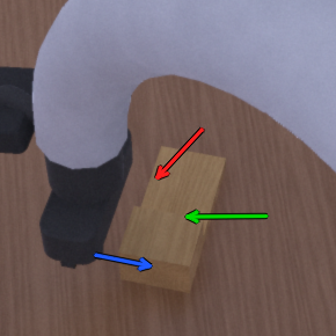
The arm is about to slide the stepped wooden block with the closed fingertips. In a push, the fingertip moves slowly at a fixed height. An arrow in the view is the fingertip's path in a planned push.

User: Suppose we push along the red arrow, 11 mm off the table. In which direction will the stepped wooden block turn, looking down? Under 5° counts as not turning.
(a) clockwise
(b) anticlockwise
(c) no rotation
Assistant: b
